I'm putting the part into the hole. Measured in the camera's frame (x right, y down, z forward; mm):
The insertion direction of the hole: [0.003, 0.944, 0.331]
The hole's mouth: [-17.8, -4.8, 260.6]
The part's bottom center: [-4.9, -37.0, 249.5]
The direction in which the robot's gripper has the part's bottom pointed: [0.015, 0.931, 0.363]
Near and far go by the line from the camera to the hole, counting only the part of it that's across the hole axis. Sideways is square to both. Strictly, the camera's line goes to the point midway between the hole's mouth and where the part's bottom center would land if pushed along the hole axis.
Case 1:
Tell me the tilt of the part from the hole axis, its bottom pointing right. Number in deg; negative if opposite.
+1
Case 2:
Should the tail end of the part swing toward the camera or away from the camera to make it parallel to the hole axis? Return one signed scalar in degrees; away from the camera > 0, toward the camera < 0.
+2
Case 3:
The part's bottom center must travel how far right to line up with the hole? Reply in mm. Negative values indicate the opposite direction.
-13.0
